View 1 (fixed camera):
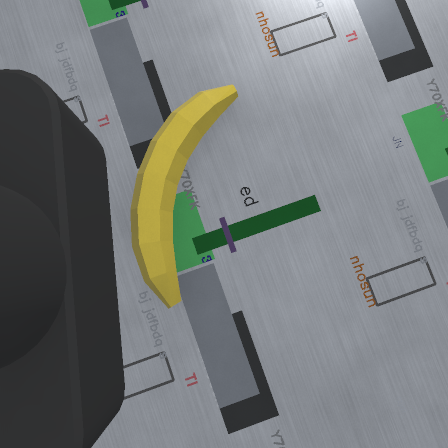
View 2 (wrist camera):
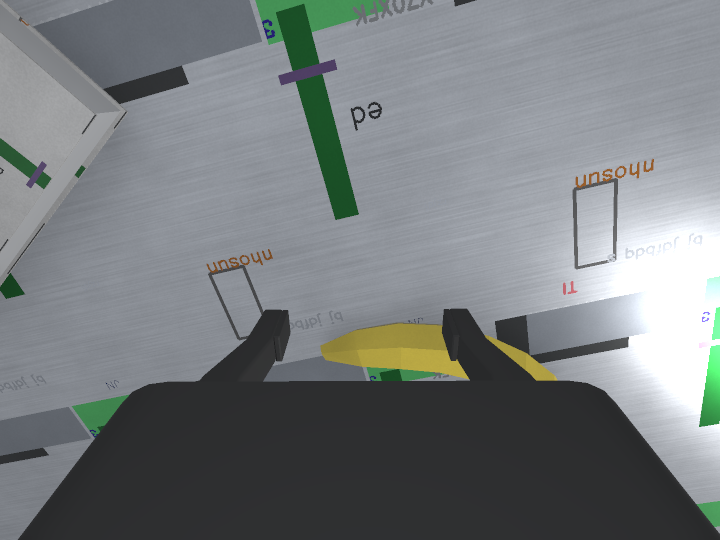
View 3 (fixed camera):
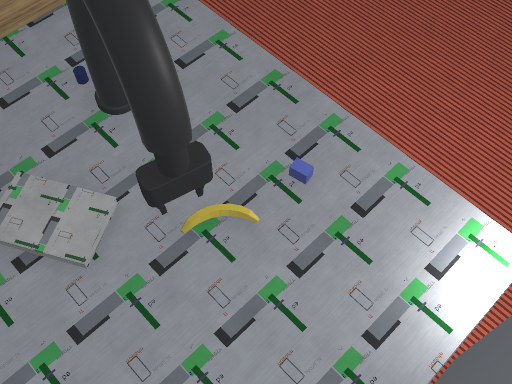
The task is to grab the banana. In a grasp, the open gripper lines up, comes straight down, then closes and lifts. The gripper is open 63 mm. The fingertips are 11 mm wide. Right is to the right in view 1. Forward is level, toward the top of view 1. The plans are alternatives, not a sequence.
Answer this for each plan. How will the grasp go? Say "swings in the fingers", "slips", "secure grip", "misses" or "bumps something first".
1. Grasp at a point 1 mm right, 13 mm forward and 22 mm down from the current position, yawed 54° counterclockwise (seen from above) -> bumps something first
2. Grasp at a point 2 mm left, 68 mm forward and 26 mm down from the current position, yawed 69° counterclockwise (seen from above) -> bumps something first
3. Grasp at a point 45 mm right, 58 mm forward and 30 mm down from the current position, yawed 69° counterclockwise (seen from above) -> secure grip
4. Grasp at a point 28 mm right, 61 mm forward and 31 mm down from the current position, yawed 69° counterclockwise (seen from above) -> secure grip
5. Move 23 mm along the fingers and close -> misses
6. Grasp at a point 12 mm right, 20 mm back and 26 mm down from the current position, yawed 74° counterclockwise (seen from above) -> misses
